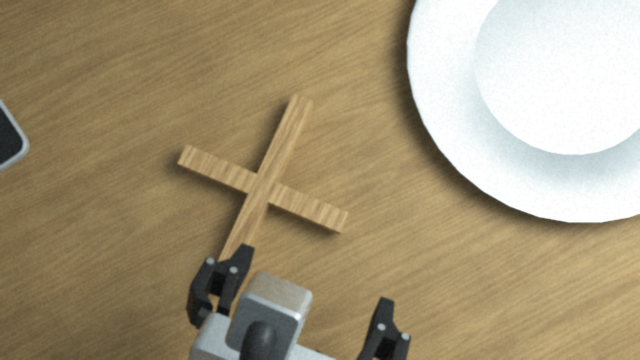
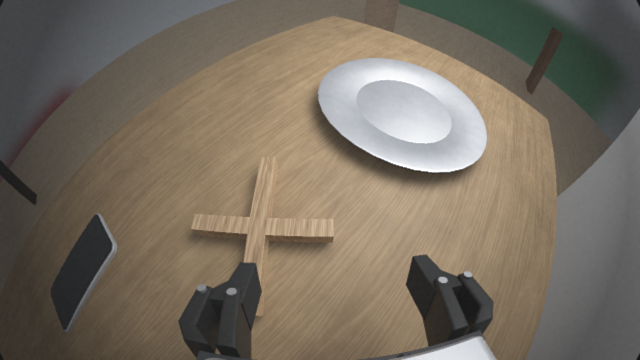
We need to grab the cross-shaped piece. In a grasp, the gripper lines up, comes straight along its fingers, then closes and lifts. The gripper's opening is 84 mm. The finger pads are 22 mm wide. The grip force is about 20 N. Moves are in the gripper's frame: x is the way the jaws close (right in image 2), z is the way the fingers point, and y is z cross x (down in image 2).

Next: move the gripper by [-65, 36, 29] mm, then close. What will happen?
It's held firmly, and lifts cleanly.

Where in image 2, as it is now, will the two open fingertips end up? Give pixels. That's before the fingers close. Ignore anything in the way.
[196, 282] and [299, 289]

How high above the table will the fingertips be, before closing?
20 mm

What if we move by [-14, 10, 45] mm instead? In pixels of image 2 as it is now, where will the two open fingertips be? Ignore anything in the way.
[254, 248] and [367, 246]

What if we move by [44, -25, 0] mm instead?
[340, 240] and [479, 226]
